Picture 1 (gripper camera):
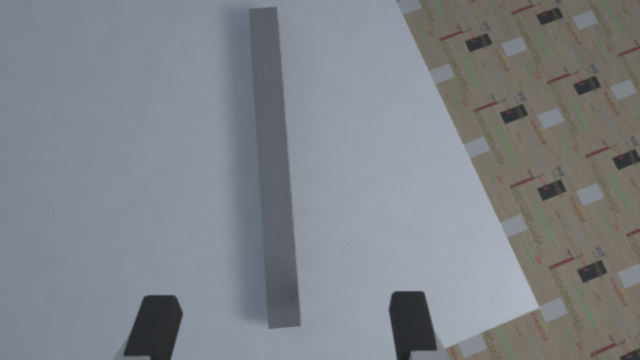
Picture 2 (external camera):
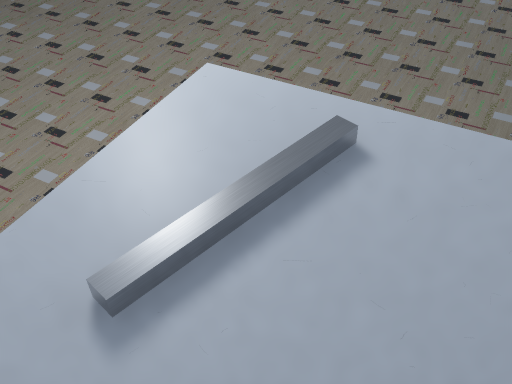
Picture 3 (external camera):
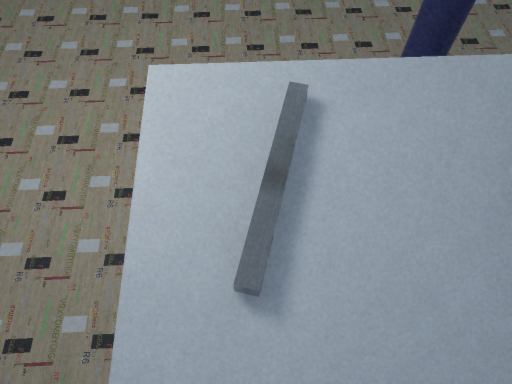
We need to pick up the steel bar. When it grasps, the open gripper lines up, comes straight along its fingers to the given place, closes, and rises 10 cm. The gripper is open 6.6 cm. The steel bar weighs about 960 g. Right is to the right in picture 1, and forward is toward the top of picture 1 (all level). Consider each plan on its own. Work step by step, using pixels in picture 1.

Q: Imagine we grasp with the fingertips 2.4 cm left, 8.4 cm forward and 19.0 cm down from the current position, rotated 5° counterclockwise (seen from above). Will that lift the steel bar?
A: Open fingertips: (234, 170) and (315, 162)
Their height above the table: 1.3 cm
Way in: clear.
The fingers overlap it by 1.4 cm from their tips.
Width at the pads: 2.4 cm
Once gripped, the pads press on it head-on.
Weight: about 960 g
Center of mass: (274, 159)
The pads can hold that.
Answer: Yes

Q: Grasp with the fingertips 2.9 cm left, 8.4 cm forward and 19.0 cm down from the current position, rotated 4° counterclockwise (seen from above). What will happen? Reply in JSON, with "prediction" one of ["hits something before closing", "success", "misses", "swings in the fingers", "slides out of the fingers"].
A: Open fingertips: (228, 169) and (308, 163)
Their height above the table: 1.3 cm
Way in: clear.
The fingers overlap it by 1.4 cm from their tips.
Width at the pads: 2.4 cm
Once gripped, the pads press on it head-on.
Weight: about 960 g
Center of mass: (274, 159)
The pads can hold that.
Answer: {"prediction": "success"}
